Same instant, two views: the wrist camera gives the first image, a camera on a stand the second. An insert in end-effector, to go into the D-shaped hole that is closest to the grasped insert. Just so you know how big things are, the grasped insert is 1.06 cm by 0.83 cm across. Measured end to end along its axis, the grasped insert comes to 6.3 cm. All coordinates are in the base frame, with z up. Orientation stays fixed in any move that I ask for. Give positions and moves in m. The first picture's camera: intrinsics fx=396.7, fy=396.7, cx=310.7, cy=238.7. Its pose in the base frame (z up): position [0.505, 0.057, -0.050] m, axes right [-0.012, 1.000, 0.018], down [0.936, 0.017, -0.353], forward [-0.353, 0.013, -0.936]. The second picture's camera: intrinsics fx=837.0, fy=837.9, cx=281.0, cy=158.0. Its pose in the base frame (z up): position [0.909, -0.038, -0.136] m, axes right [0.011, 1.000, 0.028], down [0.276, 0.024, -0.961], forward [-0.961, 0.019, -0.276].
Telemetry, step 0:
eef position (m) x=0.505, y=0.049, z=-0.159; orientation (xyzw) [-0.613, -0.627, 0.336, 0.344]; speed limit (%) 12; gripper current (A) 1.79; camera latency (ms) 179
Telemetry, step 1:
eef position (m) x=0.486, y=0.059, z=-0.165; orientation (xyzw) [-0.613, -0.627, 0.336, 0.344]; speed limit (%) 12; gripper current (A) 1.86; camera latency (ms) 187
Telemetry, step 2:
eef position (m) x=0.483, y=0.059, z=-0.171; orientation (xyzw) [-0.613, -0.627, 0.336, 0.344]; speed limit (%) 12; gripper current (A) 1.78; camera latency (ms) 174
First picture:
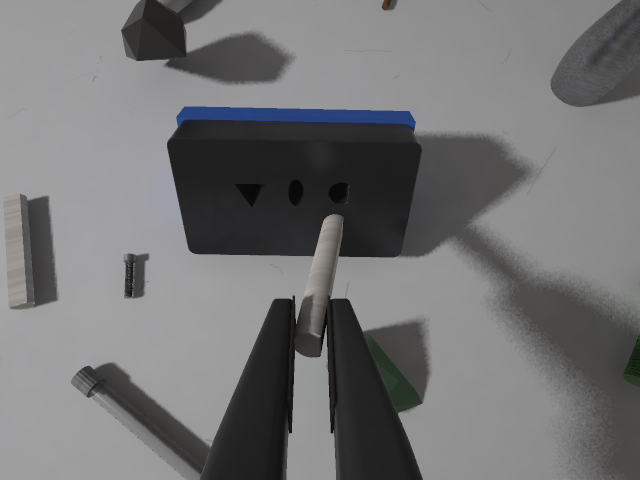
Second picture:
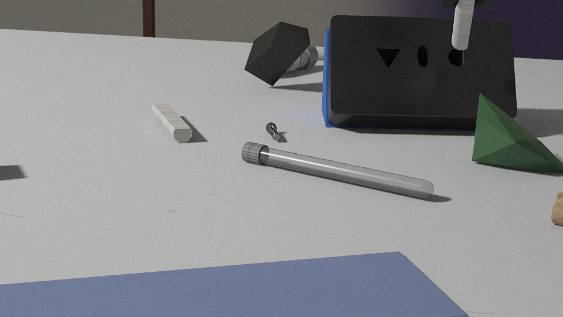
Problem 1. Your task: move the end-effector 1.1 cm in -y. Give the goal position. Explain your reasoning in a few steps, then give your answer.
Now at x=0.483, y=0.059, z=-0.171
Move by x=0.000, y=-0.011, z=0.000
x: 0.483 + 0.000 = 0.483
y: 0.059 - 0.011 = 0.048
z: -0.171 + 0.000 = -0.171
So: x=0.483, y=0.048, z=-0.171
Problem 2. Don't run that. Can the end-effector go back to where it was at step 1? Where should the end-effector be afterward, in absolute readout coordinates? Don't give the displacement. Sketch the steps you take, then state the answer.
Now at x=0.483, y=0.059, z=-0.171
Move by x=0.003, y=0.000, z=0.006
x: 0.483 + 0.003 = 0.486
y: 0.059 + 0.000 = 0.059
z: -0.171 + 0.006 = -0.165
So: x=0.486, y=0.059, z=-0.165
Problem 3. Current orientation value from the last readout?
[-0.613, -0.627, 0.336, 0.344]
